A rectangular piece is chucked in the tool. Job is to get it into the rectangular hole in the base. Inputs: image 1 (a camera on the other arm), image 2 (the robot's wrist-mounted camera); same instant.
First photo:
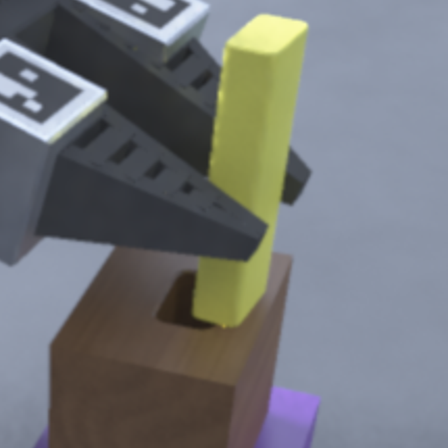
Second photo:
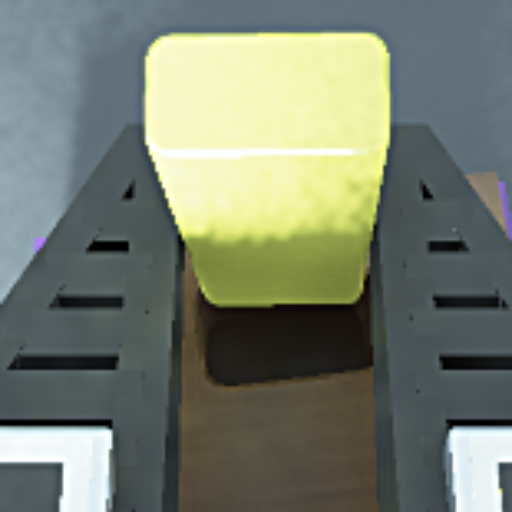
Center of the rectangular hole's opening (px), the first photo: [195, 298]
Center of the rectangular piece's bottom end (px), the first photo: [229, 302]
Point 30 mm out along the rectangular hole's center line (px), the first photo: [213, 110]
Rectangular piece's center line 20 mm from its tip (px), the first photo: [246, 179]
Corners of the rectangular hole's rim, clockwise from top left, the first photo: [180, 268], [236, 279], [210, 330], [151, 318]
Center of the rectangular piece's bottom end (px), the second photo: [282, 263]
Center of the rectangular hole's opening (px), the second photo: [291, 324]
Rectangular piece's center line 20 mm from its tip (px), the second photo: [276, 196]
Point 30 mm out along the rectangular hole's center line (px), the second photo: [300, 236]
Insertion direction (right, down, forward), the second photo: [0.00, 0.28, 0.96]
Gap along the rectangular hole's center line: 0.4 mm
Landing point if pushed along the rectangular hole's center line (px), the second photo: [282, 264]
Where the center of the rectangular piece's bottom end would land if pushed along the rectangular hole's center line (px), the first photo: [228, 305]
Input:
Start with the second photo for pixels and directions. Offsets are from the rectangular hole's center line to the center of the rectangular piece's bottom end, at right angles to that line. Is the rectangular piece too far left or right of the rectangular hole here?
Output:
left
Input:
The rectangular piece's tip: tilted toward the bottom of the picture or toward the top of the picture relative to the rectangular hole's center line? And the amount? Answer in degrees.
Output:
0.4° down
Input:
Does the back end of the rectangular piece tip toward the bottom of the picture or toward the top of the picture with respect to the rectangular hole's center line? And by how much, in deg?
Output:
0.4° up
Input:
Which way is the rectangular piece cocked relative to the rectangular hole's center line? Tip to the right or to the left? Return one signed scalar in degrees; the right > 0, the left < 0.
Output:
2.0
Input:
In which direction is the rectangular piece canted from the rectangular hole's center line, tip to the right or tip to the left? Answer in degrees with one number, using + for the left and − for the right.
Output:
-2.0
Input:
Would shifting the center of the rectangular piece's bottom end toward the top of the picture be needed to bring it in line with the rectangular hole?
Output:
No
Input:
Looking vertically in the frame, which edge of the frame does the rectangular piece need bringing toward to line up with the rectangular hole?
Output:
The bottom edge
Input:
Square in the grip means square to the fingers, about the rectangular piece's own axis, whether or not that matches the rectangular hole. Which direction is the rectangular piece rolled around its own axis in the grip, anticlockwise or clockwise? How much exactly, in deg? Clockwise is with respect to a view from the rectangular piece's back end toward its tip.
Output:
0.0°
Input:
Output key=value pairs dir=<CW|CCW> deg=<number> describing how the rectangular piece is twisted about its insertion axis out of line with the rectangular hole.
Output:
dir=CW deg=7.2
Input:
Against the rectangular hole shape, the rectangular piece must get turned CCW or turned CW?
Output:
CCW
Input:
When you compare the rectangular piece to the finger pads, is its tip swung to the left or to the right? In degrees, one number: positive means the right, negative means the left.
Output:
2.0
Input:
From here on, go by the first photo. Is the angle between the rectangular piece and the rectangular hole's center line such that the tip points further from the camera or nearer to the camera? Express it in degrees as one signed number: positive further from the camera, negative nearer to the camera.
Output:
-1.7
